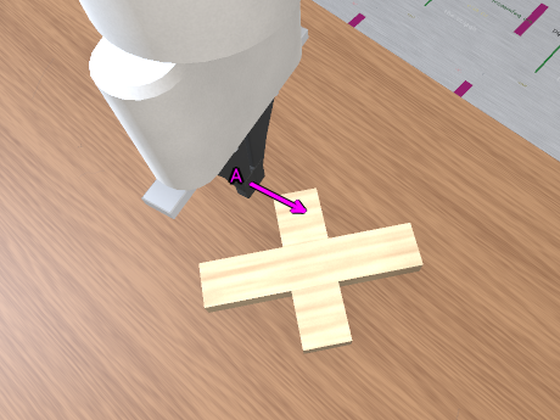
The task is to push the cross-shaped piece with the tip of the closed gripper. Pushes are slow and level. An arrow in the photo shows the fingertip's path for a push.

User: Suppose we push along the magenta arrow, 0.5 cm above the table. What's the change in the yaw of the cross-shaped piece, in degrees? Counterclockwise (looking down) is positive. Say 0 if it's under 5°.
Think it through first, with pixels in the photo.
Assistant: The push goes from (251, 184) to (303, 210).
In the photo, it goes mostly right.
The center of mass is at (310, 267).
The push's line passes above the center of mass.
Pushing right, above the center of mass, turns it clockwise.
Answer: -15
